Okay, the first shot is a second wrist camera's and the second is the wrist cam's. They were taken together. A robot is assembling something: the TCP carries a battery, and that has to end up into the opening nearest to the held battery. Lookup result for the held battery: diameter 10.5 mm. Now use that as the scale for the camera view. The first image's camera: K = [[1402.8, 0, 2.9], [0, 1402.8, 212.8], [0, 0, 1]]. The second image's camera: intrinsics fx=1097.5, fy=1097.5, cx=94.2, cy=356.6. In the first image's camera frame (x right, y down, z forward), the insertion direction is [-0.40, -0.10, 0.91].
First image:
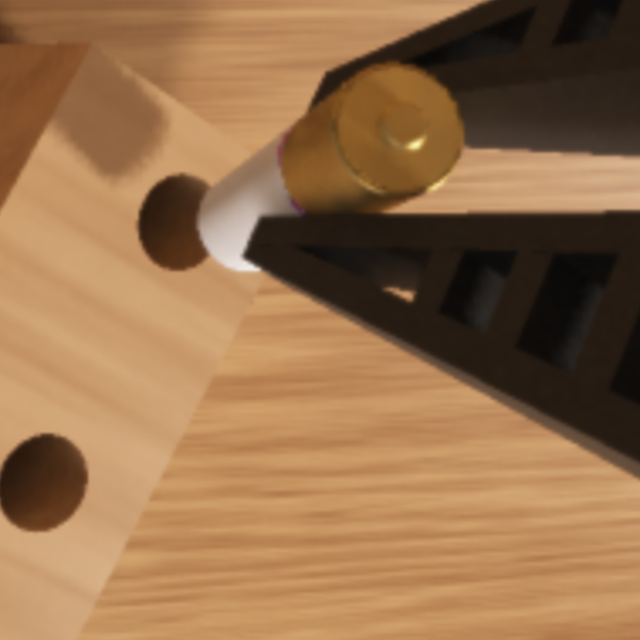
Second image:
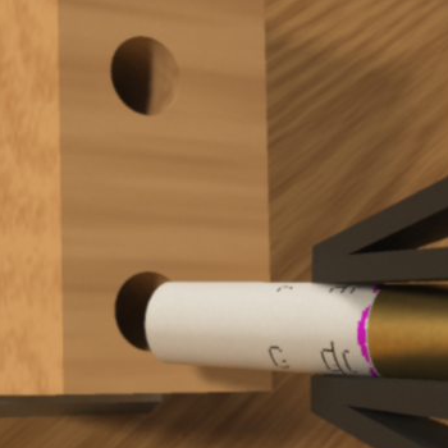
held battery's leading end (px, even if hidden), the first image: (245, 223)
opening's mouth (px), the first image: (180, 222)
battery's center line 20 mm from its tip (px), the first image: (302, 187)
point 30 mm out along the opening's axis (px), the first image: (350, 257)
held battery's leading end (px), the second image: (168, 322)
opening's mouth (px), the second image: (150, 311)
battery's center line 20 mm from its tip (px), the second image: (305, 327)
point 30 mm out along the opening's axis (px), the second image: (280, 292)
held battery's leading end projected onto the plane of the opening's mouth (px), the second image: (136, 326)
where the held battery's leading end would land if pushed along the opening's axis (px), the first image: (202, 214)

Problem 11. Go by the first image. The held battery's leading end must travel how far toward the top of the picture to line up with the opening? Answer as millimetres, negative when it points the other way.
-1

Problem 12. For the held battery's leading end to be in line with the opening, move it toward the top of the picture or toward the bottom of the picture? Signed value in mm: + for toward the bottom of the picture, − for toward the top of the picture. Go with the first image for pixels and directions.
+1

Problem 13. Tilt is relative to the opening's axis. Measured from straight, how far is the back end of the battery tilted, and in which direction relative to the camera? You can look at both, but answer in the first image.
21°, toward the camera

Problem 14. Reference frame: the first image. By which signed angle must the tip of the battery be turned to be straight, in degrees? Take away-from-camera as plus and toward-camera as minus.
-21°

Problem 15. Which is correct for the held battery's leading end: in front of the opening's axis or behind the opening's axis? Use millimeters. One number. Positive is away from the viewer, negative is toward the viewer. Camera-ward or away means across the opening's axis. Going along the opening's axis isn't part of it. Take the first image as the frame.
+3

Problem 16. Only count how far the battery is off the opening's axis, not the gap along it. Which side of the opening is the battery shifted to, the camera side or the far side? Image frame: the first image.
The far side, 3 mm.

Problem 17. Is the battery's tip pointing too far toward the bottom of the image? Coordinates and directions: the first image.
Yes
